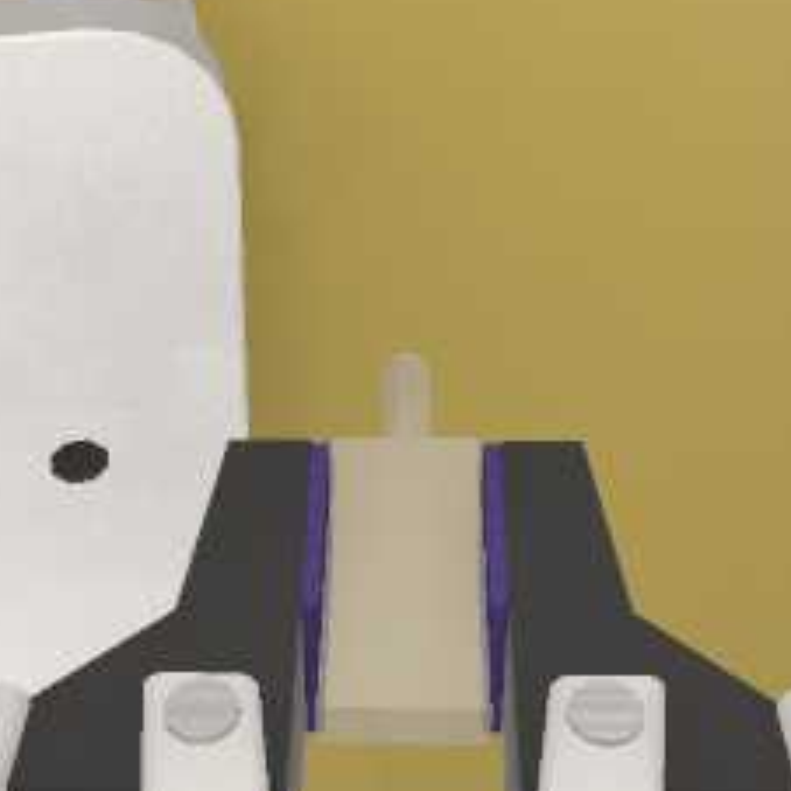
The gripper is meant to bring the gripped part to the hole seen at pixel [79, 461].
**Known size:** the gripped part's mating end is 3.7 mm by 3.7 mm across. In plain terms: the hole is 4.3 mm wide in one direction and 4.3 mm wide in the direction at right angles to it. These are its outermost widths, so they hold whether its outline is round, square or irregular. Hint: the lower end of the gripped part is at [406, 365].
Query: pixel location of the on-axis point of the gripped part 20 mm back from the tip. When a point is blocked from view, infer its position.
[405, 539]
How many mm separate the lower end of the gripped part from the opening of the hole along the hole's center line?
1.9 mm
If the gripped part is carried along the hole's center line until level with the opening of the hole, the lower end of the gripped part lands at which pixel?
[401, 350]
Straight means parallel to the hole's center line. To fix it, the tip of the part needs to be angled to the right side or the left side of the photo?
It needs to be angled to the left side.
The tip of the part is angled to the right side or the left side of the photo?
It is angled to the right side.
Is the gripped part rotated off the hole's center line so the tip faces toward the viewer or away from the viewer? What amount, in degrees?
4° away
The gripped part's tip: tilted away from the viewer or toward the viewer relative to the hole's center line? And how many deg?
4° away
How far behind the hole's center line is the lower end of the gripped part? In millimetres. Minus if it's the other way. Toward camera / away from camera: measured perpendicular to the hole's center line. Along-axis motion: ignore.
-3.7
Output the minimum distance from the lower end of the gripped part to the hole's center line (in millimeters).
28.2
